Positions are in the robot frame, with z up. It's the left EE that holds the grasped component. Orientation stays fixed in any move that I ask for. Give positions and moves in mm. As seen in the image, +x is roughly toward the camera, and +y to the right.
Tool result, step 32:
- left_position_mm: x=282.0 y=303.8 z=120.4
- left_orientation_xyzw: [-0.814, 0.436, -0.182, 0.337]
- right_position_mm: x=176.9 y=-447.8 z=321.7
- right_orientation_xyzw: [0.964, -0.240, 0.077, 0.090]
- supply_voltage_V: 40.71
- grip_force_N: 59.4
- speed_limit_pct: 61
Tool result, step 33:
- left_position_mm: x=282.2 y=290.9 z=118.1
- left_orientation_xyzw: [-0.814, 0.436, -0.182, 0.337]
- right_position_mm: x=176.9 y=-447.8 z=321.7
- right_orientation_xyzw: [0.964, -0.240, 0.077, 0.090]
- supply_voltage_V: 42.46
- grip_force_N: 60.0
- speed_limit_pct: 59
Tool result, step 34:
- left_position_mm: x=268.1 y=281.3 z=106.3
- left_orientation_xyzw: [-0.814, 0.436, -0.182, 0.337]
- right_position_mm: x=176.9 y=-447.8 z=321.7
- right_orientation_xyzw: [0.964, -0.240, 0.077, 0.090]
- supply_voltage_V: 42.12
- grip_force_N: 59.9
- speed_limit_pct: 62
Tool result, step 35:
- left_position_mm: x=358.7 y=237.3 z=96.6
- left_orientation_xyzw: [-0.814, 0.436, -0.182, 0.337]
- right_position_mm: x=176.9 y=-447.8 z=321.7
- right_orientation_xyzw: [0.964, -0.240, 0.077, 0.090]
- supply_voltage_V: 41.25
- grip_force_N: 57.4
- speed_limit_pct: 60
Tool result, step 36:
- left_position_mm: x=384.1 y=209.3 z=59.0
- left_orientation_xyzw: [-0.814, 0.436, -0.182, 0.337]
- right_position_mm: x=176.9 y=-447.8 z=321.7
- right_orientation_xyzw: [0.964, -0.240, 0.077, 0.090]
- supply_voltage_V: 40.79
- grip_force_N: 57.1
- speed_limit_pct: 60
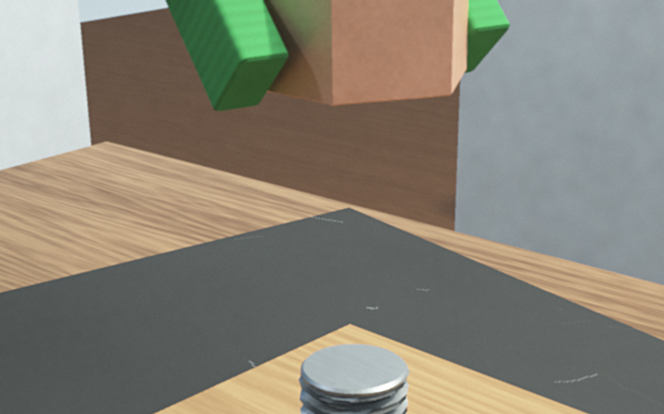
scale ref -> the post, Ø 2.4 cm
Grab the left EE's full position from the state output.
x=384.1 y=209.3 z=59.0
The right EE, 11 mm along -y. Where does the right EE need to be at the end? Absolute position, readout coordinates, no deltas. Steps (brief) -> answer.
Now at x=176.9 y=-447.8 z=321.7
Move by x=0.0 y=-11.0 z=0.0
x: 176.9 + 0.0 = 176.9
y: -447.8 - 11.0 = -458.8
z: 321.7 + 0.0 = 321.7
Final answer: x=176.9 y=-458.8 z=321.7
